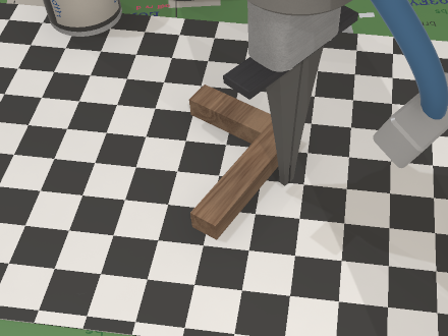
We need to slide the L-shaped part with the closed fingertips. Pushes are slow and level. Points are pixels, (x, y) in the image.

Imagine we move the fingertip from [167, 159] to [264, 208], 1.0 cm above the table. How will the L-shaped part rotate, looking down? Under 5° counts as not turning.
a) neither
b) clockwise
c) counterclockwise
c
